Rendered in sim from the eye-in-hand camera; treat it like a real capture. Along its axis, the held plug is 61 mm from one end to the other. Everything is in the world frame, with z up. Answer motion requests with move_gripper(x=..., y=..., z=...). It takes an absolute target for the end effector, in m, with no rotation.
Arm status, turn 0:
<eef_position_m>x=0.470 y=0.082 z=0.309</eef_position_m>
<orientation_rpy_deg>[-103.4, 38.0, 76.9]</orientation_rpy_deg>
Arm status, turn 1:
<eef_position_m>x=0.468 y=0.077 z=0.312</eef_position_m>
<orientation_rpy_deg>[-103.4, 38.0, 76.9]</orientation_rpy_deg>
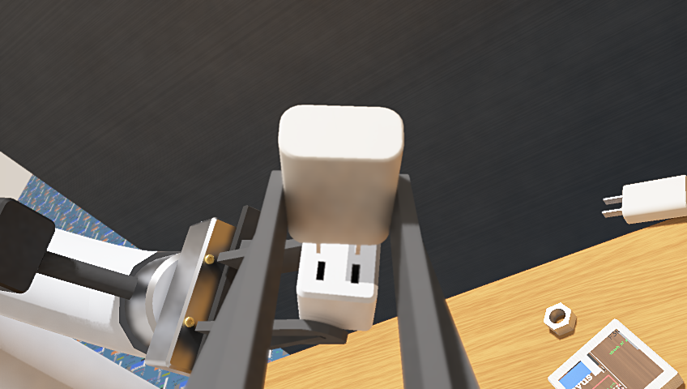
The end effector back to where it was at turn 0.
move_gripper(x=0.470, y=0.082, z=0.309)
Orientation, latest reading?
[-103.4, 38.0, 76.9]
